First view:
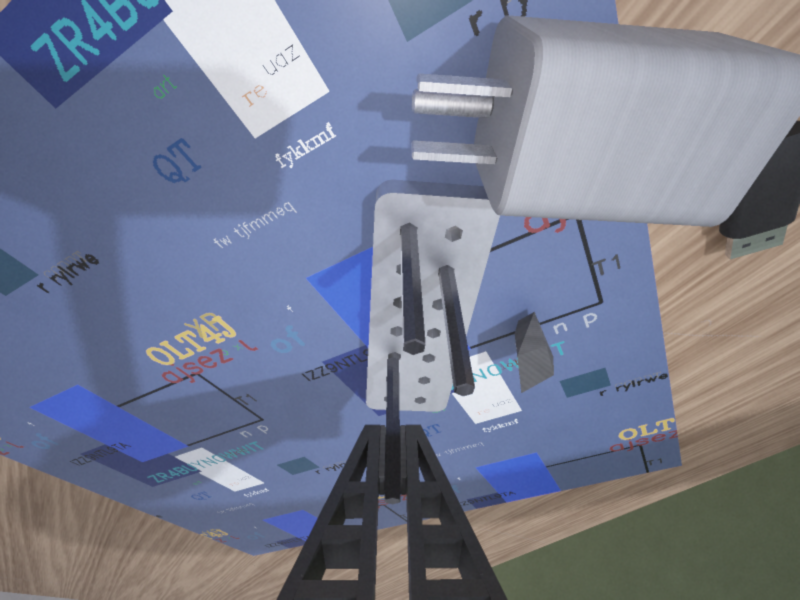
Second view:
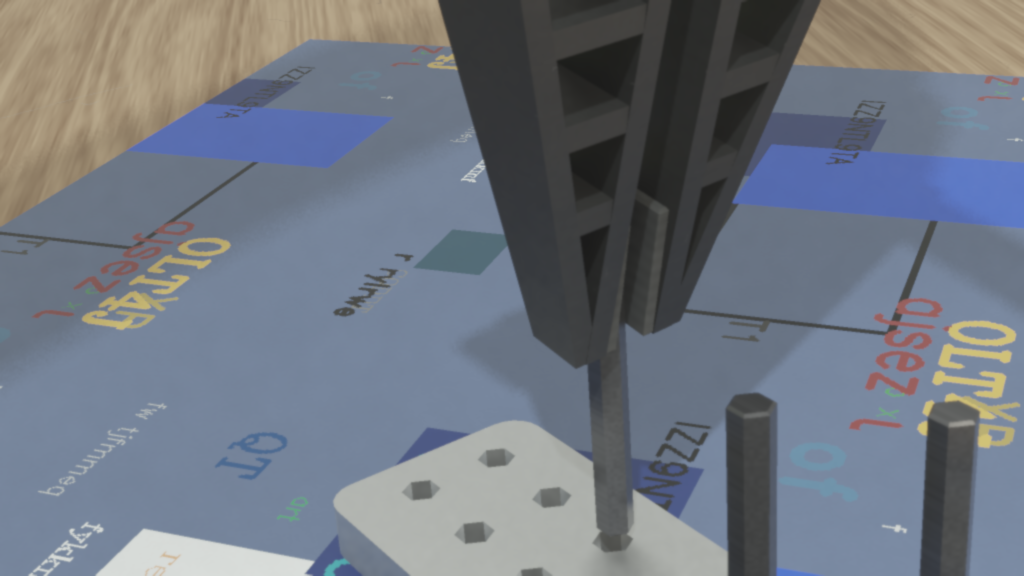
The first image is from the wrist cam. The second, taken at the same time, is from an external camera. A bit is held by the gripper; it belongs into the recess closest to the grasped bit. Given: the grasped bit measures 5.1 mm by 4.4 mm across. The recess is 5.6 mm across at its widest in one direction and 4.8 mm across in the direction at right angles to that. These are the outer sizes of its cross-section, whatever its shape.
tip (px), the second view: (615, 527)
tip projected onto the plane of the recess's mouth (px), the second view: (616, 539)
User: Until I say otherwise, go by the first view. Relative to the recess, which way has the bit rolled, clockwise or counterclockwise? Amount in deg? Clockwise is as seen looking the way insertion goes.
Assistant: counterclockwise, 4°
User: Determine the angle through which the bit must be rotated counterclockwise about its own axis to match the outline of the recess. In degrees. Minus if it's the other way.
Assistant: -4
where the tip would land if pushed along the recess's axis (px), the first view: (393, 356)
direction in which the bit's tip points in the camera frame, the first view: [-0.01, -0.67, 0.75]
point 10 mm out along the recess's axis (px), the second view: (609, 477)
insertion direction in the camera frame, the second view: [0.07, 0.90, 0.43]
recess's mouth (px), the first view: (394, 356)
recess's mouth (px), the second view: (612, 540)
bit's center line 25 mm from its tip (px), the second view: (607, 361)
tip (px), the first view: (393, 360)
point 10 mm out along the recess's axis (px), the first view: (394, 378)
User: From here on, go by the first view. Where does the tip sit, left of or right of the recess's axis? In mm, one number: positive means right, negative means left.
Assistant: -0.5
